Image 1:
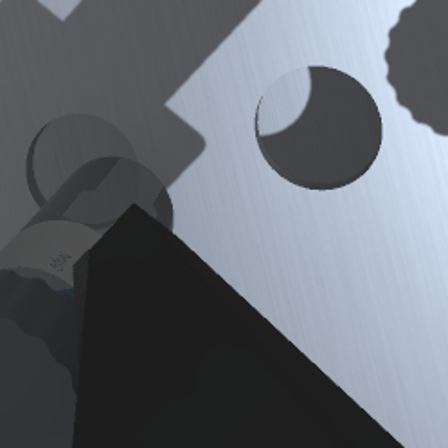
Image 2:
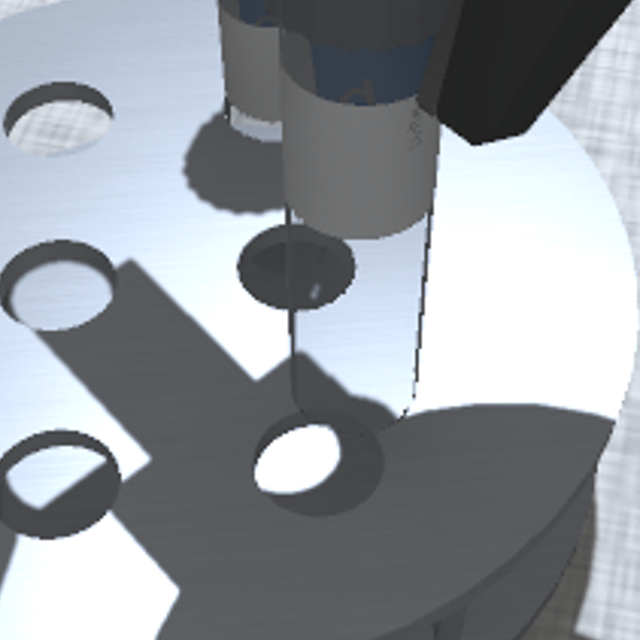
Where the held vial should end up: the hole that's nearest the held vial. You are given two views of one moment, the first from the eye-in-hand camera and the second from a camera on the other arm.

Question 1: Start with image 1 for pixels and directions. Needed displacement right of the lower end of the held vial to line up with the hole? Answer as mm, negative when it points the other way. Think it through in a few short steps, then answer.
Tip at x=116, y=213, hole at x=82, y=172
Gap along the axis ≈ 6.4 mm
Pushed straight in, it lands at x=127, y=200
Its miss has a component of 45.8 px right
Scale that way ≈ 7.59 px/mm
Offset = 45.8 / 7.59 = 6.0 mm
Answer: -6.0

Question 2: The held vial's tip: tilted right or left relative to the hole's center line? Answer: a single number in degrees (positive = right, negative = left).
-2

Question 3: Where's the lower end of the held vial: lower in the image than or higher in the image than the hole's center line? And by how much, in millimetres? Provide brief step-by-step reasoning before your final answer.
Tip at x=116, y=213, hole at x=82, y=172
Gap along the axis ≈ 6.4 mm
Pushed straight in, it lands at x=127, y=200
Its miss has a component of 24.4 px down in the image
Scale that way ≈ 7.73 px/mm
Offset = 24.4 / 7.73 = 3.2 mm
Answer: Lower, 3.2 mm
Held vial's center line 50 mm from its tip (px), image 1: x=10, y=371
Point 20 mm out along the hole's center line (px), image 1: x=38, y=212
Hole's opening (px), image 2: x=318, y=461
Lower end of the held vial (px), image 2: x=353, y=390
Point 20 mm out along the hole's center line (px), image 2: x=317, y=351
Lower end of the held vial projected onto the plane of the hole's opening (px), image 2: x=352, y=423

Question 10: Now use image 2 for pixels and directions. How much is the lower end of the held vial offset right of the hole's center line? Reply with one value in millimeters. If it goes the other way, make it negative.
+4.0

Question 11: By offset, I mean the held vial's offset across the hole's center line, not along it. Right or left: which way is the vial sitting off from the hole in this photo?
right
